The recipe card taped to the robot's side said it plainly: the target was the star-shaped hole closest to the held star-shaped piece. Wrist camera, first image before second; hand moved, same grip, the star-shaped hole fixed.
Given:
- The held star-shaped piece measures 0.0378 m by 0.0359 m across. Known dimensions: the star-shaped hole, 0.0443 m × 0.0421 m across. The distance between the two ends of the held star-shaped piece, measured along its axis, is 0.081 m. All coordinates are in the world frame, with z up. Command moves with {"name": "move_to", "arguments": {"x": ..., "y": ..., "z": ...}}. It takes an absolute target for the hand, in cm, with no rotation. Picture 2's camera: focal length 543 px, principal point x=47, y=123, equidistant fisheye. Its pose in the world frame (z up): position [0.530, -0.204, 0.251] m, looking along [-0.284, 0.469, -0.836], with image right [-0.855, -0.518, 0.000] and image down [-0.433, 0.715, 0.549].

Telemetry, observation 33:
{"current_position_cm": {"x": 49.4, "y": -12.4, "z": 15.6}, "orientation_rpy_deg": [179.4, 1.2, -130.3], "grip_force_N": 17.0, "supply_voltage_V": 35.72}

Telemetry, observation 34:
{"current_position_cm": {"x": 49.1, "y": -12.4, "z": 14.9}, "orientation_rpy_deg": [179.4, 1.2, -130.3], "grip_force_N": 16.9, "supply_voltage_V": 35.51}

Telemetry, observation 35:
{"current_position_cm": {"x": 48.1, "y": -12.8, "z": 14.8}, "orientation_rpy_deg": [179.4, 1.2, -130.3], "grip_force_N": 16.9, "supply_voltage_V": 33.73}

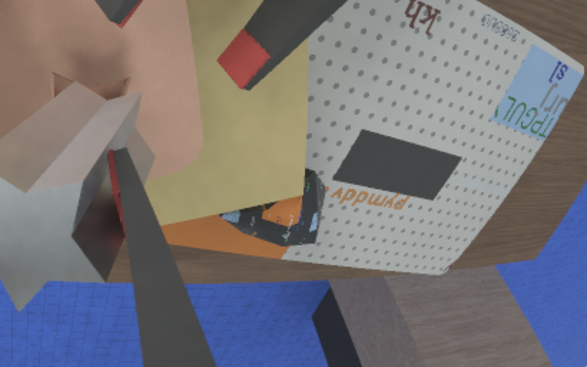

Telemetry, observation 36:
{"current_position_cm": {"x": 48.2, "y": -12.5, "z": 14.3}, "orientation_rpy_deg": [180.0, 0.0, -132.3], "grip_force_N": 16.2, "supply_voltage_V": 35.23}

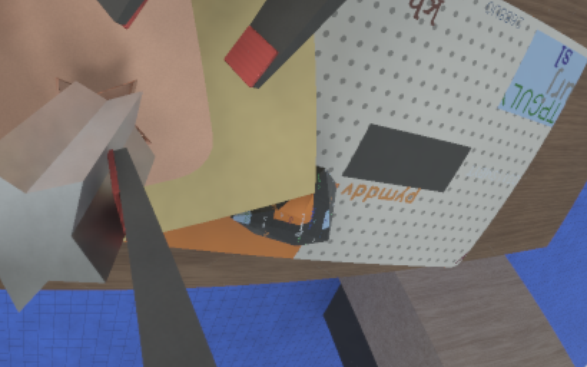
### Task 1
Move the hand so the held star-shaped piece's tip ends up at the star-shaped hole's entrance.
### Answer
{"name": "move_to", "arguments": {"x": 48.0, "y": -11.7, "z": 12.9}}
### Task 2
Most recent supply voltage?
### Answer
35.23 V
